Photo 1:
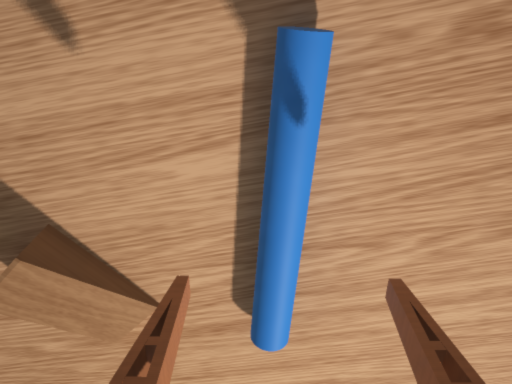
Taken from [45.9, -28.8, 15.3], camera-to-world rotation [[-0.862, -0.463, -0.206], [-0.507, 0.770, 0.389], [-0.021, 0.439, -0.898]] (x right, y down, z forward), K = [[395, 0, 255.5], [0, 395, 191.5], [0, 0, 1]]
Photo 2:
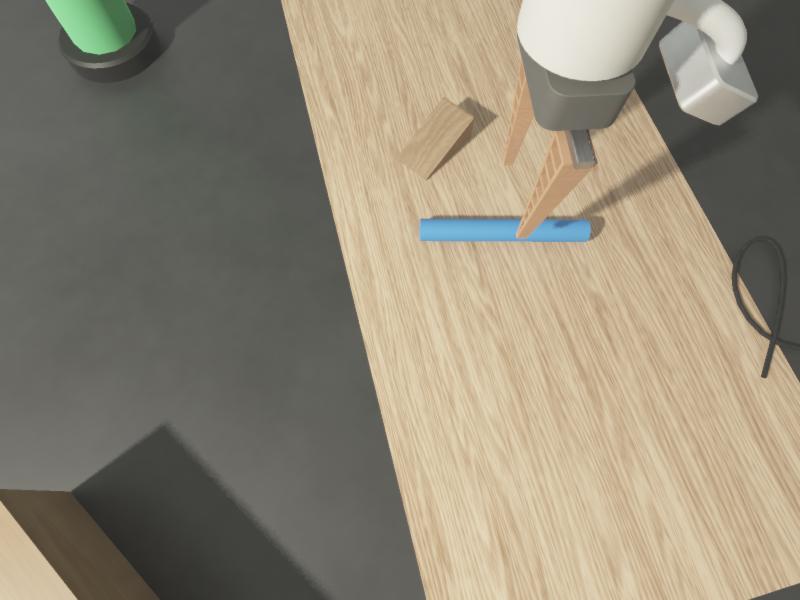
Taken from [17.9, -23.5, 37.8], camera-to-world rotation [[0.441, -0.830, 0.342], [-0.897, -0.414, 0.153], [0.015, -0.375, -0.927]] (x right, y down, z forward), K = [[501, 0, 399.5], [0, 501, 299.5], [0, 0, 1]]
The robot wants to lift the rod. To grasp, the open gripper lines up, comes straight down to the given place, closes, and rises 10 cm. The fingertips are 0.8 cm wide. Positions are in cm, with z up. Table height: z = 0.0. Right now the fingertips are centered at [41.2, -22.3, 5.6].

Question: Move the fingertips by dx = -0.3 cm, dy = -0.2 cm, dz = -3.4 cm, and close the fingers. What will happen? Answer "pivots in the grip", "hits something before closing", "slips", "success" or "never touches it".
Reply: never touches it
